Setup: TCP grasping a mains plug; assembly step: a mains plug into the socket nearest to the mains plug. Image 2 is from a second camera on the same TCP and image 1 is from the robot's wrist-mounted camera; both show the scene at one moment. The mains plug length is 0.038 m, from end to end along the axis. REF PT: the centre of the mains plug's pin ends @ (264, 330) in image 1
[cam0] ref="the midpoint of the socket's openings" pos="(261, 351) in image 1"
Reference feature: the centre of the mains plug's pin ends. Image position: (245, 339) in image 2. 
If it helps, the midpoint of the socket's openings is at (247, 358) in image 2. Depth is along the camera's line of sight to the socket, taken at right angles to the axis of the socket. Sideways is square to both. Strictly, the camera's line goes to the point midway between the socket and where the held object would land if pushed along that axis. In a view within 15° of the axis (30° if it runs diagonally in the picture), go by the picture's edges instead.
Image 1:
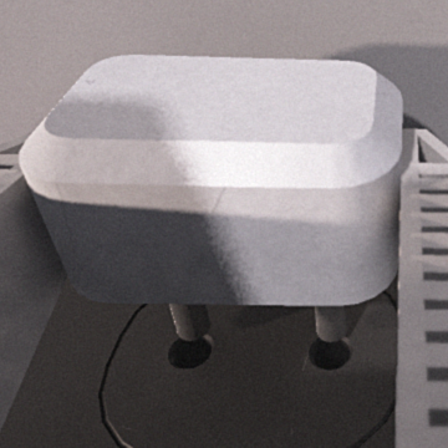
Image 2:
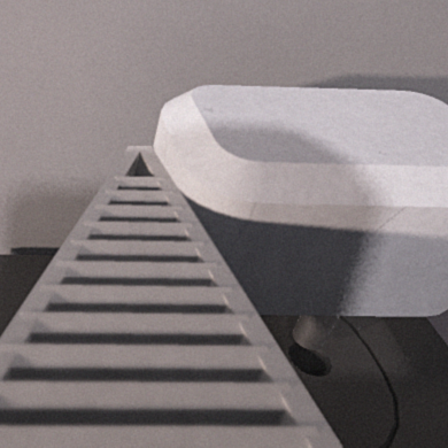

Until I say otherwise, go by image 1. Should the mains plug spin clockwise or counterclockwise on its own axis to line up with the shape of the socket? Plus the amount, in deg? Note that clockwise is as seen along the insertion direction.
0.0°
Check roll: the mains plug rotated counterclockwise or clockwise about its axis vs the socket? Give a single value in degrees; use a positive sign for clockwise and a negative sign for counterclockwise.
0.0
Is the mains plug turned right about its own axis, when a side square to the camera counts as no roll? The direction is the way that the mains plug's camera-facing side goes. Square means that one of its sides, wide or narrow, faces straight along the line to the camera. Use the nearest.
No
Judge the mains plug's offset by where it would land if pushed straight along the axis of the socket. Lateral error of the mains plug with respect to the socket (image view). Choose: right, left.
Right
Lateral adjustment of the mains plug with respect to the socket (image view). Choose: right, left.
Left
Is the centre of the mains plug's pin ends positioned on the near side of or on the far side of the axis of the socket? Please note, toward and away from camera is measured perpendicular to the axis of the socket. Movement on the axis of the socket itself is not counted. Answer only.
Far side
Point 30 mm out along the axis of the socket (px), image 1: (230, 181)
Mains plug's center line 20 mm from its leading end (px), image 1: (245, 225)
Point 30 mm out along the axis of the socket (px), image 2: (318, 202)
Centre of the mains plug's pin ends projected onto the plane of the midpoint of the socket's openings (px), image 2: (242, 345)
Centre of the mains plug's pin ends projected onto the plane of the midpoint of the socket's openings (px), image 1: (265, 336)
